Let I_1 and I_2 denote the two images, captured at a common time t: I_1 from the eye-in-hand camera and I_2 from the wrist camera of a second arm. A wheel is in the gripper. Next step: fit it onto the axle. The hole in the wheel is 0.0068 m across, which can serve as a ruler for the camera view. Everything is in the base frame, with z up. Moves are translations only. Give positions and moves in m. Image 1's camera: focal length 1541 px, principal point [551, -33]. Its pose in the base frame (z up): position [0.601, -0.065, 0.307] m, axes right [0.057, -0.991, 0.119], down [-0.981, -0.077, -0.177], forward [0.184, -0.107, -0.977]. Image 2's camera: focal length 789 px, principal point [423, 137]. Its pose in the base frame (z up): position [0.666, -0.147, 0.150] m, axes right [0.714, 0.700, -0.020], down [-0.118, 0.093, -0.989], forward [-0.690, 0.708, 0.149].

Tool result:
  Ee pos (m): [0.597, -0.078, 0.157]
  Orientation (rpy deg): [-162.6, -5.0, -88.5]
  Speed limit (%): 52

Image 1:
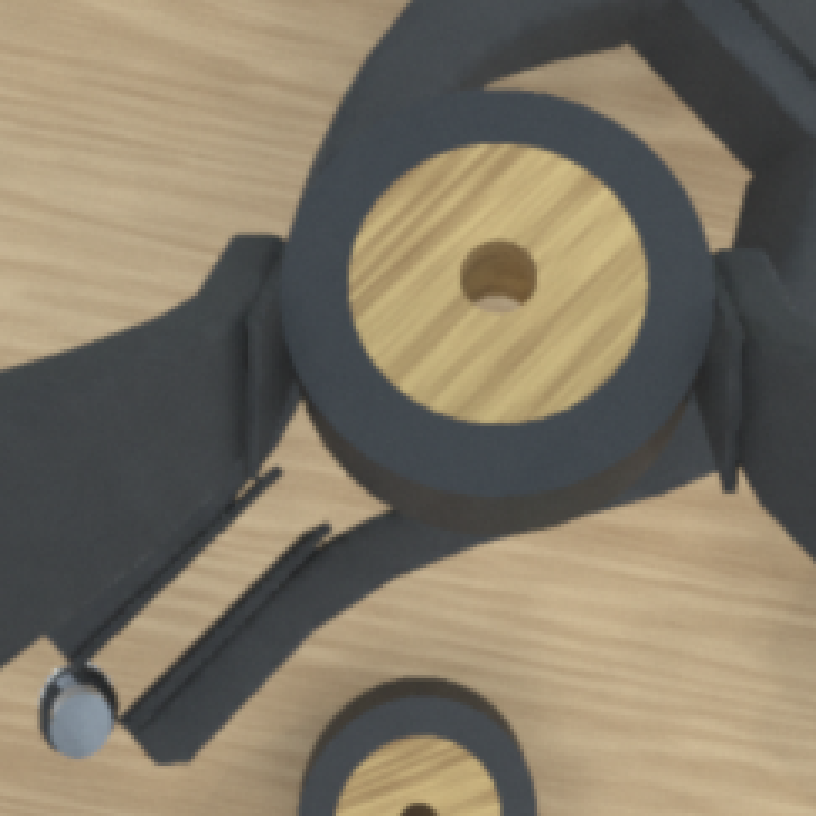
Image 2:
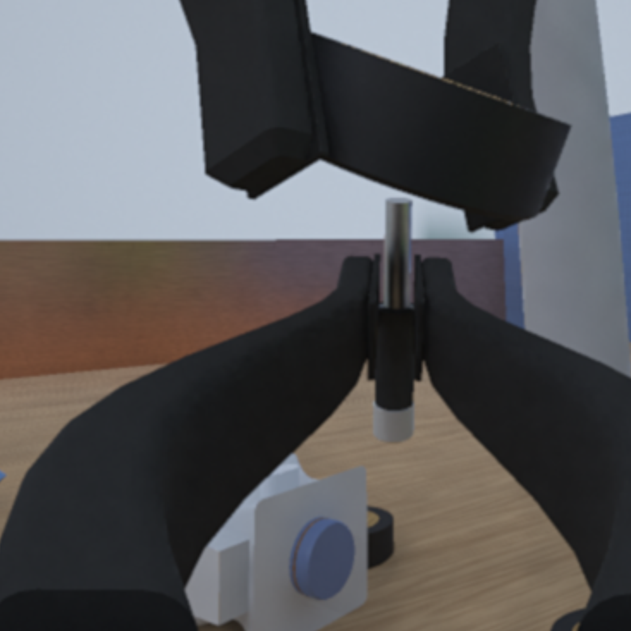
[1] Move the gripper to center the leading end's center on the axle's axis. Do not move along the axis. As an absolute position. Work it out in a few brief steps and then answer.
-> Now at [0.597, -0.078, 0.157]
Move by [-0.032, 0.032, 0.012]
x: 0.597 - 0.032 = 0.565
y: -0.078 + 0.032 = -0.046
z: 0.157 + 0.012 = 0.169
Answer: [0.565, -0.046, 0.169]
